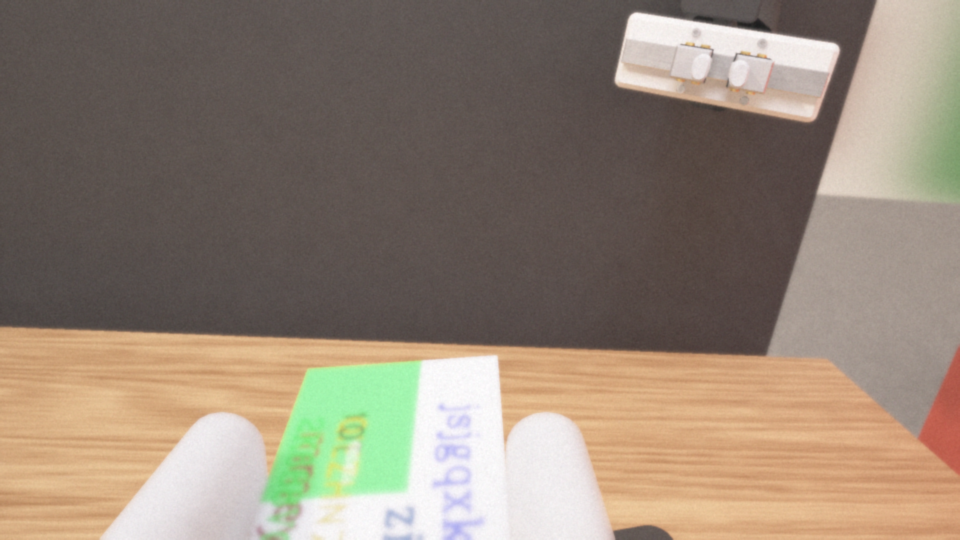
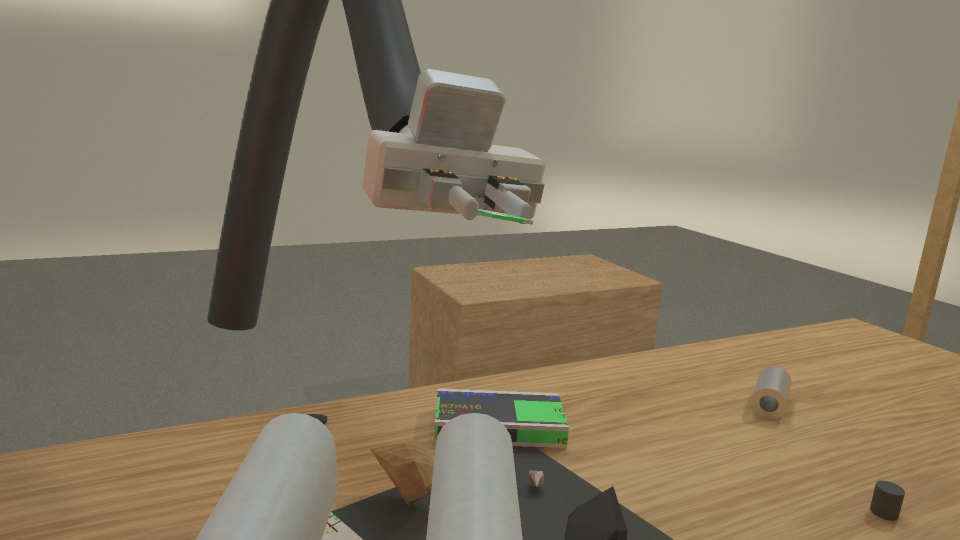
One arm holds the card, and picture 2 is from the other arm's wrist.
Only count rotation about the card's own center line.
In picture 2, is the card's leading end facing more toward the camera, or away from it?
toward

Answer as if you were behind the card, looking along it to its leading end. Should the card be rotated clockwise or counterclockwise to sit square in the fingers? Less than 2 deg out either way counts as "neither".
clockwise

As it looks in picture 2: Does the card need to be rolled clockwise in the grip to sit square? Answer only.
no
